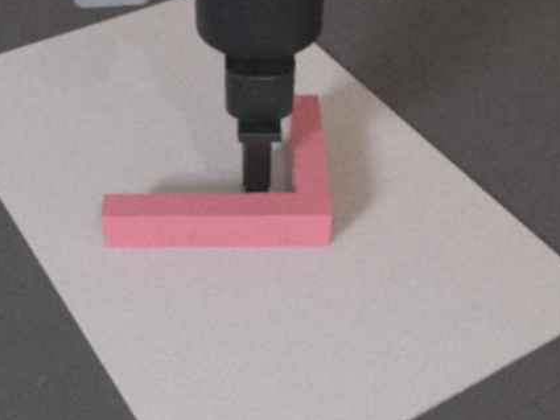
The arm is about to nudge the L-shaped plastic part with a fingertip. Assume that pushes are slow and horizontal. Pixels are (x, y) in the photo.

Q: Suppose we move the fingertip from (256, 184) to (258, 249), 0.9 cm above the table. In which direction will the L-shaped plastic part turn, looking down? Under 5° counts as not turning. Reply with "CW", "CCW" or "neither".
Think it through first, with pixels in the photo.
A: In the photo, it goes mostly down.
The center of mass is at (256, 192).
The push's line passes through the center of mass.
Pushing down, through the center of mass, slides it with almost no turn.
Answer: neither
